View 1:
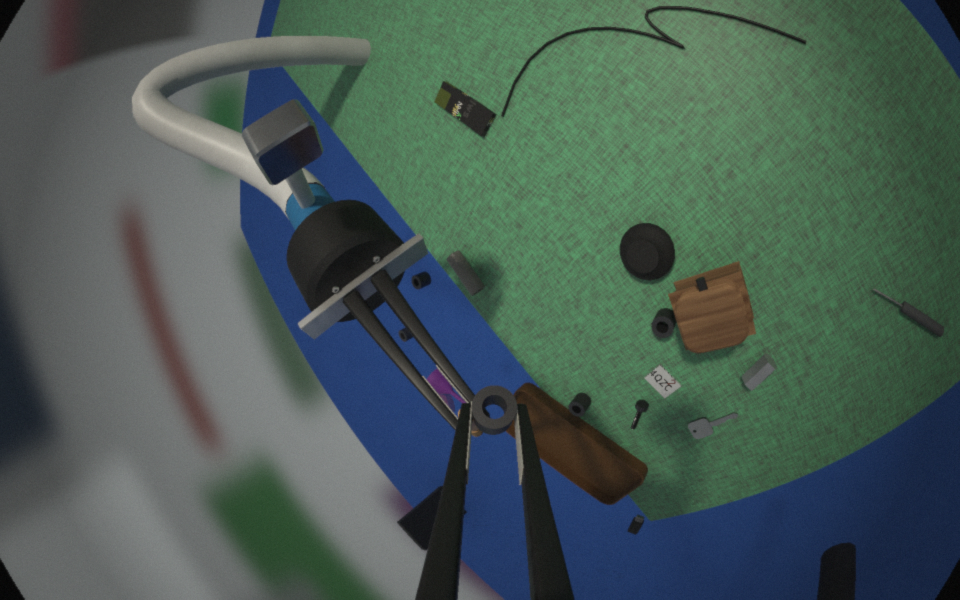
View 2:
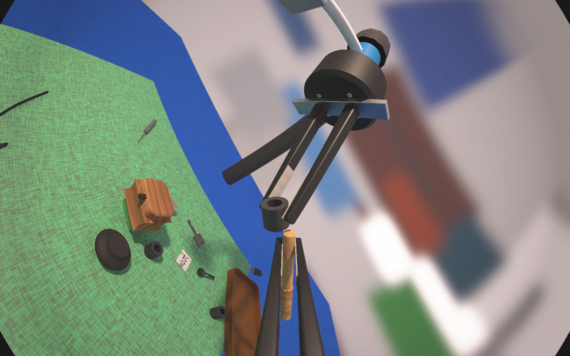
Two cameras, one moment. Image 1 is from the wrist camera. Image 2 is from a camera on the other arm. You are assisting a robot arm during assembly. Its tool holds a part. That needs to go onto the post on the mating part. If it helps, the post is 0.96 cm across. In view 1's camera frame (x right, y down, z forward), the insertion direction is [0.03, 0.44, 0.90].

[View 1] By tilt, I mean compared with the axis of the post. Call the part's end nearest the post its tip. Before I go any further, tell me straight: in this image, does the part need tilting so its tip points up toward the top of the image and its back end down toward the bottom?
Yes
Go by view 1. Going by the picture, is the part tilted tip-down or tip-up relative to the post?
tip-down
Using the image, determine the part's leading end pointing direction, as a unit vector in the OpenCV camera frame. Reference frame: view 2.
[0.06, 0.92, 0.38]
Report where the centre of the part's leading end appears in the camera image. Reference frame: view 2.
(276,224)
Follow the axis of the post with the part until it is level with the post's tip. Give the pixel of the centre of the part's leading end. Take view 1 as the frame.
(493,415)
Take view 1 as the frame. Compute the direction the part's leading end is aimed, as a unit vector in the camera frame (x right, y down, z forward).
[0.01, 0.52, 0.86]
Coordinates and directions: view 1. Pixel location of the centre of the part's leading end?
(493,415)
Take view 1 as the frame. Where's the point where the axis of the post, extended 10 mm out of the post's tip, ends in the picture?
(465,412)
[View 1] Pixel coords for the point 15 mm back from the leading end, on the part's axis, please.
(494,408)
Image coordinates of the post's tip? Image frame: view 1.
(466,414)
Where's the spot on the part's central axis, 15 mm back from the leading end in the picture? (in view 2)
(275,208)
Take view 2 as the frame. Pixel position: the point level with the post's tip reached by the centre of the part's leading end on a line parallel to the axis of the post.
(276,225)
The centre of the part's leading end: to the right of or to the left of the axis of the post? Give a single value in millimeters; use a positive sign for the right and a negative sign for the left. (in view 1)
13.5
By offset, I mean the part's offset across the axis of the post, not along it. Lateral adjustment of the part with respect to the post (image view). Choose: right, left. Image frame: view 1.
Left
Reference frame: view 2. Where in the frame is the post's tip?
(289,232)
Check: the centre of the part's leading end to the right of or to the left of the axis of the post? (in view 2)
left
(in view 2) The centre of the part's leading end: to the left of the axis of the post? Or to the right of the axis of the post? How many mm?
left, 9.9 mm
